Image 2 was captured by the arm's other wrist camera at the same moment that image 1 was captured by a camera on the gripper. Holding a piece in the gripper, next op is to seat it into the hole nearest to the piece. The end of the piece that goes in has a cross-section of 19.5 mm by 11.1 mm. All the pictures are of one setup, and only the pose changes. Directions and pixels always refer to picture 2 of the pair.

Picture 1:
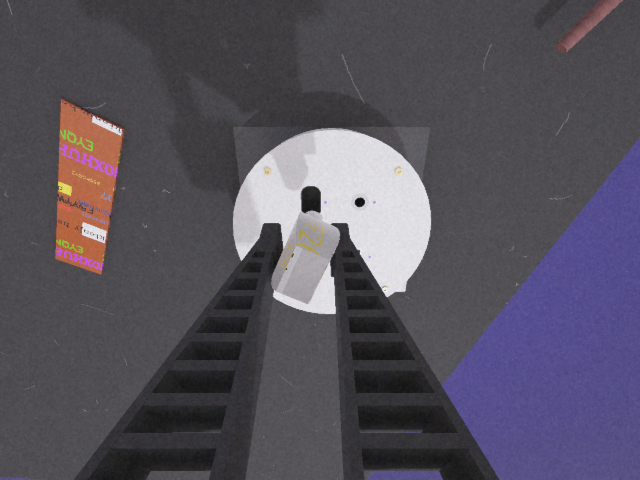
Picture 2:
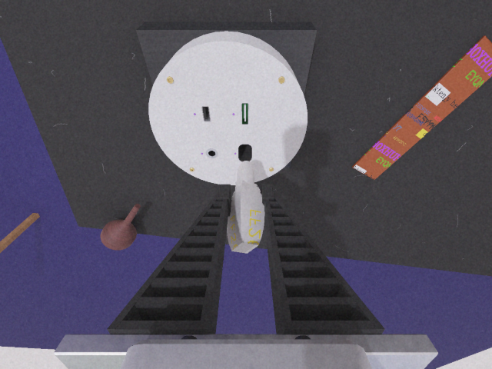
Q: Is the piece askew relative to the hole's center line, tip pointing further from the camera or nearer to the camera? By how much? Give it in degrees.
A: 8° nearer
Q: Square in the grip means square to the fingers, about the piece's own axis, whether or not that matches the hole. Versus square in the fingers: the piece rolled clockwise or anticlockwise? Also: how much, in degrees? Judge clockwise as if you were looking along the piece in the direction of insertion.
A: 24° clockwise
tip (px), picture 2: x=244, y=168
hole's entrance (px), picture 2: x=245, y=153
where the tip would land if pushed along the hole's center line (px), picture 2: x=244, y=148
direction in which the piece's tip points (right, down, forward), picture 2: [0.00, -0.81, 0.59]

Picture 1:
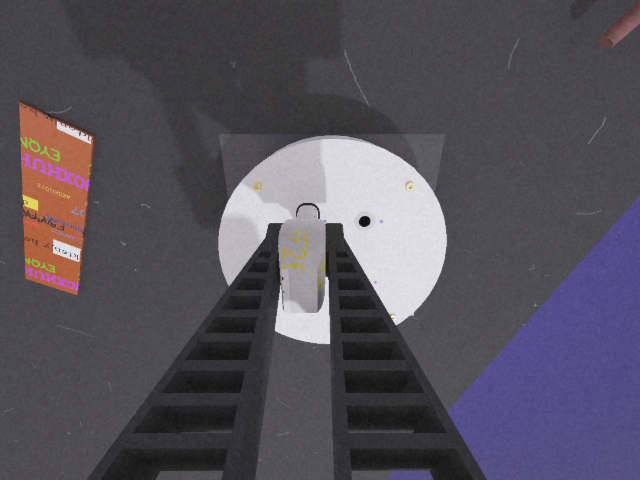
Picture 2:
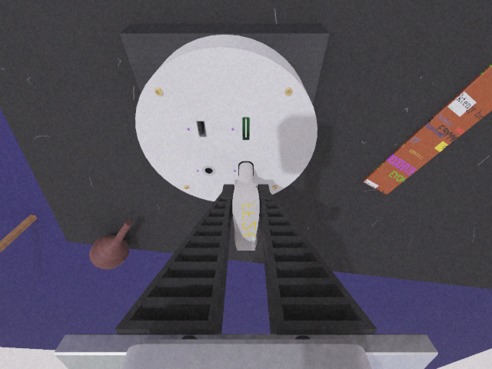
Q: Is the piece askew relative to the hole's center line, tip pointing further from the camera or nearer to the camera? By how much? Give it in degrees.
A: 0°
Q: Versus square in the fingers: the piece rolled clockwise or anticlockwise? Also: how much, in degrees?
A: 0°
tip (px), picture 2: x=245, y=170
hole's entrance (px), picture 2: x=245, y=170
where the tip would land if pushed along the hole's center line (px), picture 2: x=245, y=170
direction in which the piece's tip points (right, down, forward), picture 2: [0.00, -0.72, 0.70]

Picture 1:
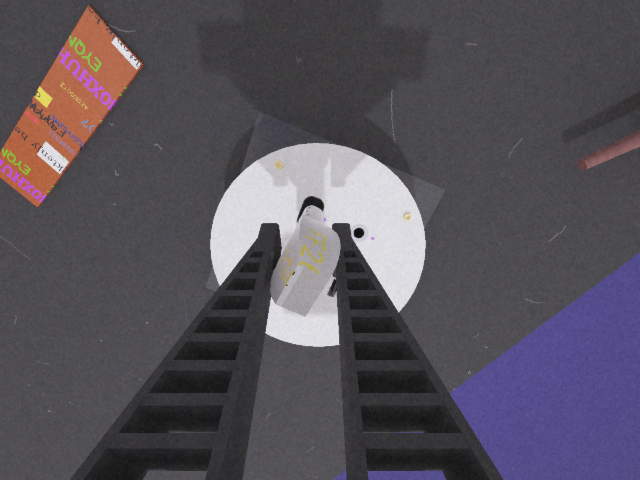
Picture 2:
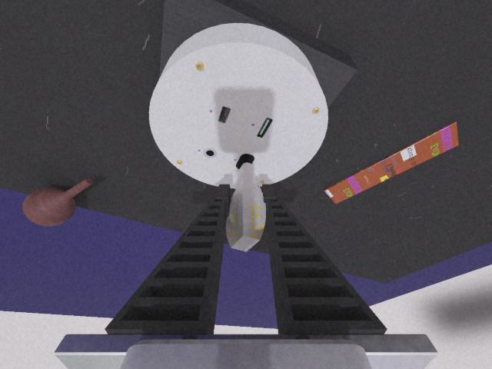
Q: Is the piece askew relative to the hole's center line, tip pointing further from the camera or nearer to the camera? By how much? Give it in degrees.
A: 7° further
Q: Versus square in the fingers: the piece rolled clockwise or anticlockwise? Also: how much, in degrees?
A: 28° clockwise
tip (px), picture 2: x=245, y=170
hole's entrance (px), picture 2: x=245, y=162
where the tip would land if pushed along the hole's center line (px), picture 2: x=245, y=160
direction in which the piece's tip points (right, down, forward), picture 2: [0.00, -0.72, 0.70]

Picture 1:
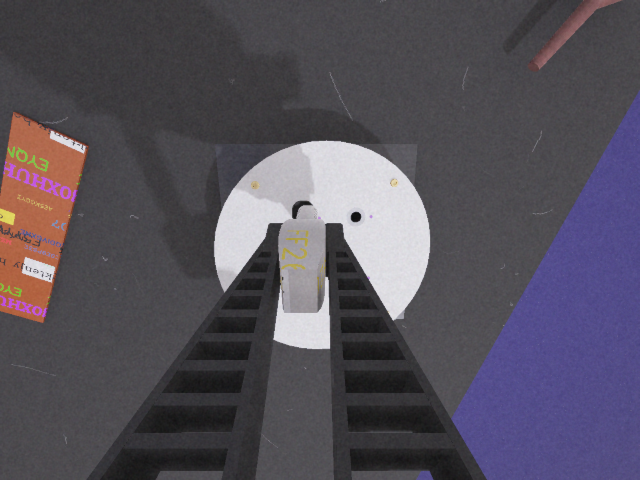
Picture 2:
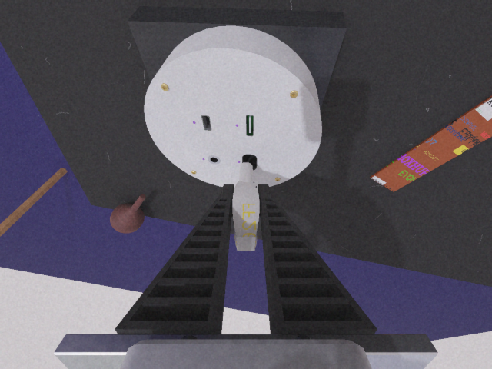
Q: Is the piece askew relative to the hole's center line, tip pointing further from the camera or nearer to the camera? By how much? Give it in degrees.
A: 10° further
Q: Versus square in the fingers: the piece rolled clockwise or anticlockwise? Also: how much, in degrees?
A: 0°
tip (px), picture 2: x=245, y=170
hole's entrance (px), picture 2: x=249, y=162
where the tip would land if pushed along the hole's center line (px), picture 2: x=247, y=162
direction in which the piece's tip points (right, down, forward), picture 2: [0.00, -0.72, 0.70]

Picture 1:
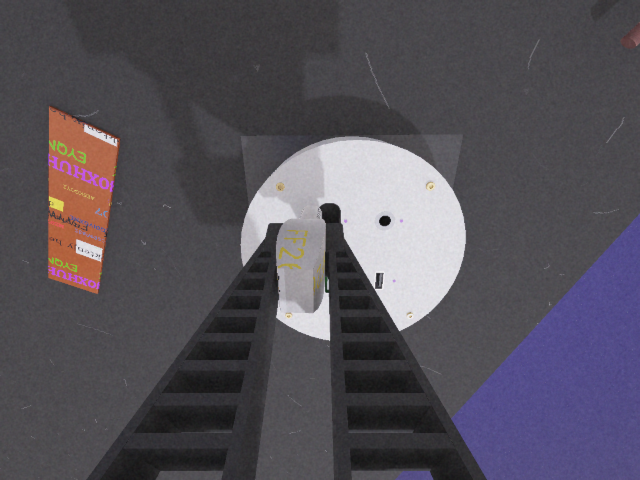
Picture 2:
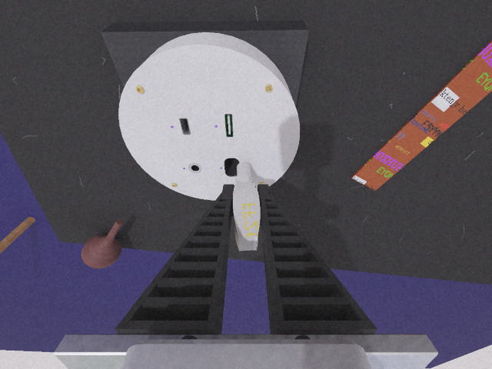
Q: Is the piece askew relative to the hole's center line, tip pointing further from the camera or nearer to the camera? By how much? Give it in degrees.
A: 0°
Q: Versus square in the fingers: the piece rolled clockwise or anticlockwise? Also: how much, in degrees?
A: 0°
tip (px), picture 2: x=243, y=170
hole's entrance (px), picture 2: x=232, y=167
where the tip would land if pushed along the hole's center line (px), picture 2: x=243, y=168
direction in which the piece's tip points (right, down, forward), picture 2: [-0.05, -0.72, 0.69]

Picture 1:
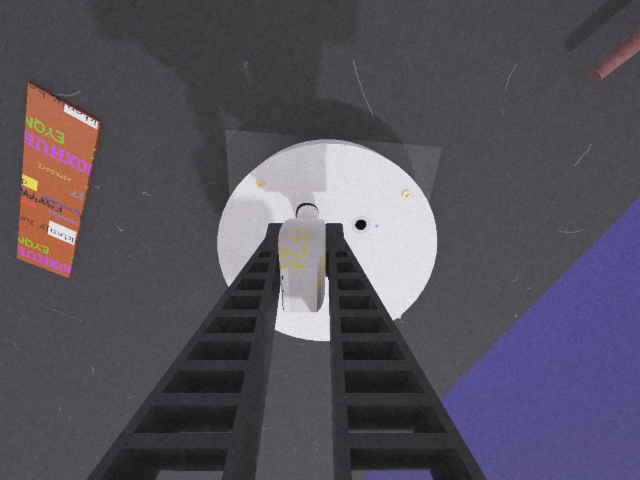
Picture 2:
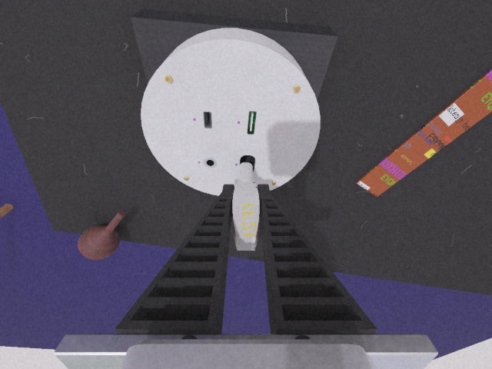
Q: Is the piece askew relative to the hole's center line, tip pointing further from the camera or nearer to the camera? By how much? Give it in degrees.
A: 0°
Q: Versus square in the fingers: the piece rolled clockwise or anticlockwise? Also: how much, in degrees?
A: 0°
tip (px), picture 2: x=245, y=170
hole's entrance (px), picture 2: x=247, y=165
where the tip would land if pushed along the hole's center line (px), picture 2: x=245, y=166
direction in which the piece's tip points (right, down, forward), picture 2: [0.00, -0.72, 0.69]
